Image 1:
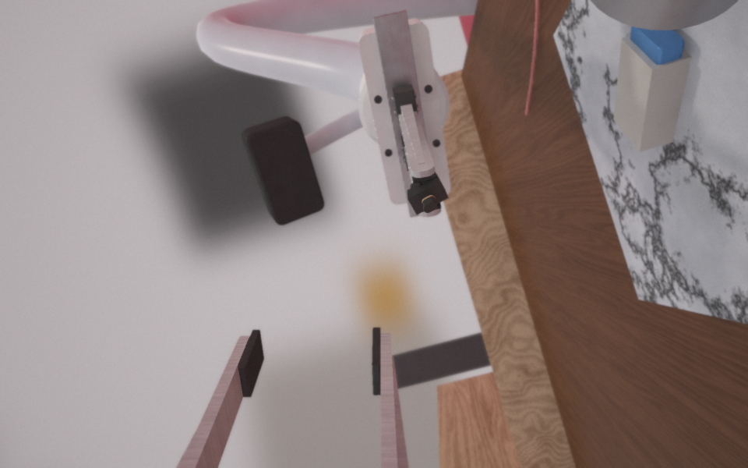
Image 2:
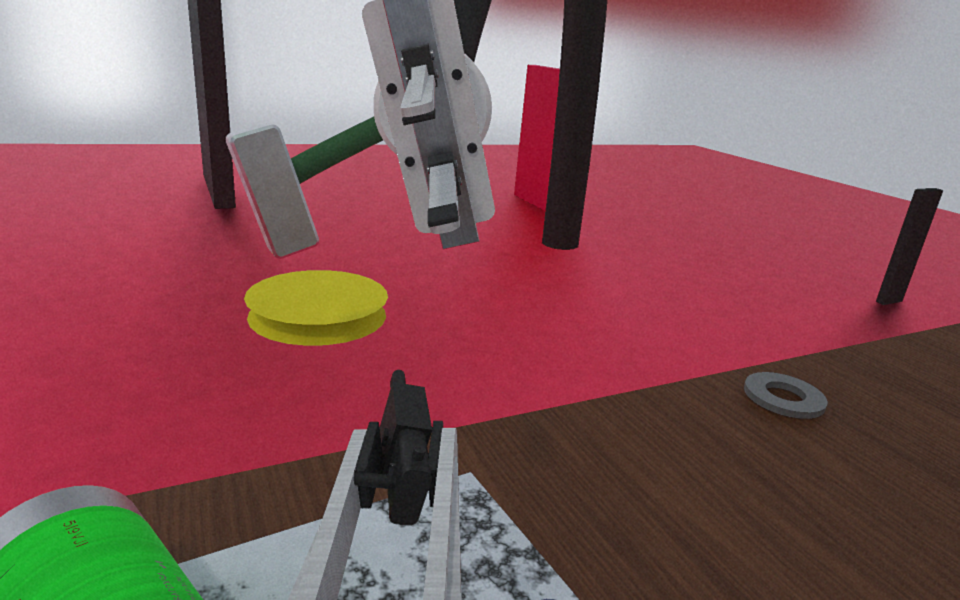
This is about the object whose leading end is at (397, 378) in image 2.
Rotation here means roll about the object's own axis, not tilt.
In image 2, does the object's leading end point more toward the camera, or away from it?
away
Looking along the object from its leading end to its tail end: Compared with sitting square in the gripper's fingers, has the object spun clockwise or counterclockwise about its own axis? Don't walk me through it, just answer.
counterclockwise
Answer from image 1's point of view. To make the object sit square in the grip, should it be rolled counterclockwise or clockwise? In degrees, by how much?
19° clockwise
